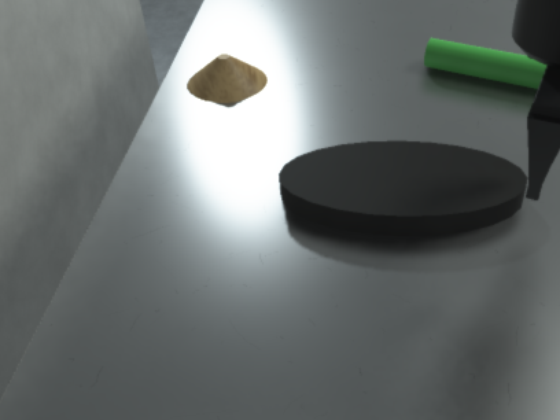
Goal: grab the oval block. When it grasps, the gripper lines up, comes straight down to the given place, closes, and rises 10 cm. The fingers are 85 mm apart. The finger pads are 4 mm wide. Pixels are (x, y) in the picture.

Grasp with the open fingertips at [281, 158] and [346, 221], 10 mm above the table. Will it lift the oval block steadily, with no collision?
No.
